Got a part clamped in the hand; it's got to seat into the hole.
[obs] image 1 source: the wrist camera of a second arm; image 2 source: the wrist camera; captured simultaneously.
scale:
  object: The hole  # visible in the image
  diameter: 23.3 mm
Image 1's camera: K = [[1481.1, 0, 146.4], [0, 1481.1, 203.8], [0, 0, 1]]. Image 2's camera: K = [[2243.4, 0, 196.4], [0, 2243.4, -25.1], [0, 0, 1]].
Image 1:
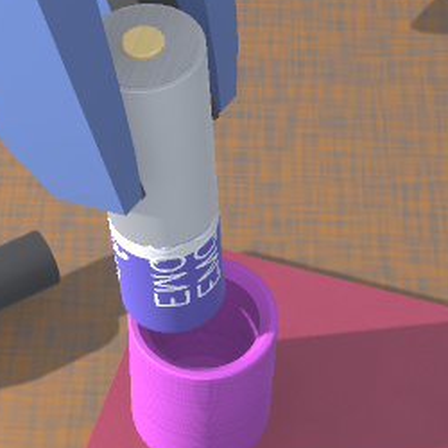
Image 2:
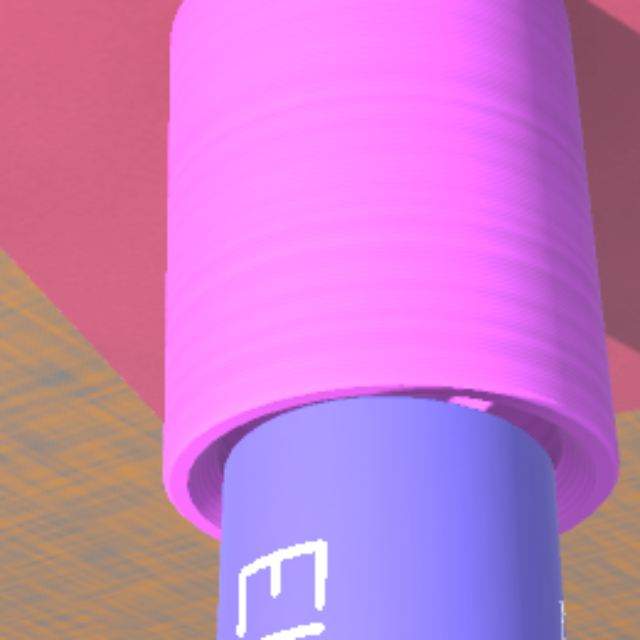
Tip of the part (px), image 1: [173, 290]
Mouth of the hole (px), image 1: [203, 314]
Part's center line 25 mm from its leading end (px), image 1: [163, 214]
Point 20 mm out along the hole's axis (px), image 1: [205, 255]
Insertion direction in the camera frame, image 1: [0.01, 0.62, 0.78]
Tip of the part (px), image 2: [388, 475]
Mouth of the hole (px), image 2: [390, 485]
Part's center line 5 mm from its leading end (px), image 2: [389, 547]
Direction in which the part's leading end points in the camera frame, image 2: [0.04, -0.76, 0.65]
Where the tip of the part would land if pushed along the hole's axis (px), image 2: [386, 437]
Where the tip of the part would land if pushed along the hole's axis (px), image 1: [173, 298]
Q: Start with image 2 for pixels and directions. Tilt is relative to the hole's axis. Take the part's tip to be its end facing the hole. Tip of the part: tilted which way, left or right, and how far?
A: 2° to the right
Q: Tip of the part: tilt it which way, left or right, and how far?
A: 2° to the left
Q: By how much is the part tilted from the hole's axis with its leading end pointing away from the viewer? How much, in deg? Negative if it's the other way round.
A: 4
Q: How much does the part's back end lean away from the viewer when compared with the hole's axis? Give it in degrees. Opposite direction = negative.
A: -4
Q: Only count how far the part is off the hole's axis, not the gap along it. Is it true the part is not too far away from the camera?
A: Yes
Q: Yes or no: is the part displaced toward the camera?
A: Yes
